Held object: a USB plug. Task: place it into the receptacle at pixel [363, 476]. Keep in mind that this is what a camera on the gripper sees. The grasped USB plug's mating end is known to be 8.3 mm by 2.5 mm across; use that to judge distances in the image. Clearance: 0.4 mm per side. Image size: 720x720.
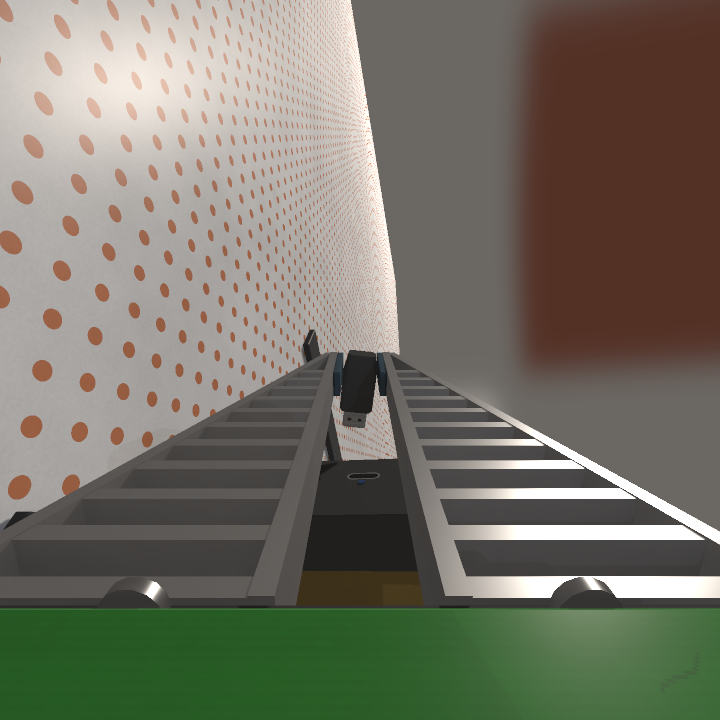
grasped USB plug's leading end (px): (353, 425)
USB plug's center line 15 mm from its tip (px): (358, 388)
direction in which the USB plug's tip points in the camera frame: [-0.11, 0.93, 0.35]
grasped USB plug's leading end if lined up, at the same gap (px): (360, 448)
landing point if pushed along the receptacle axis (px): (355, 449)
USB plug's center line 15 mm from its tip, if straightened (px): (349, 385)

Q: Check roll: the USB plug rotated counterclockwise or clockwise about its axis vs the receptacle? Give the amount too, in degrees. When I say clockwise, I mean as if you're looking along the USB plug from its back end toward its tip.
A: 7° counterclockwise

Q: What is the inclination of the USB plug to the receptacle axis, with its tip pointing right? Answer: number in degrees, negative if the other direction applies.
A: -11

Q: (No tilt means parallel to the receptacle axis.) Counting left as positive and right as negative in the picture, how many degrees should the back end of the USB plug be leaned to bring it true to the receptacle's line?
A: 11°

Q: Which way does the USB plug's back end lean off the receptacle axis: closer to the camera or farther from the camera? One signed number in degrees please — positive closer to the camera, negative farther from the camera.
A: 13

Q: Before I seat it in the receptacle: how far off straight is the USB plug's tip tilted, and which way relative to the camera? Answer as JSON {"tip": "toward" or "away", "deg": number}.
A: {"tip": "away", "deg": 13}

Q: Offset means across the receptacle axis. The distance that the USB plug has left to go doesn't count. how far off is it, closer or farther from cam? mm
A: farther, 22.9 mm

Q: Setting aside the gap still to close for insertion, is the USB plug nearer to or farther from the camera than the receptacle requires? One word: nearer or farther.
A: farther
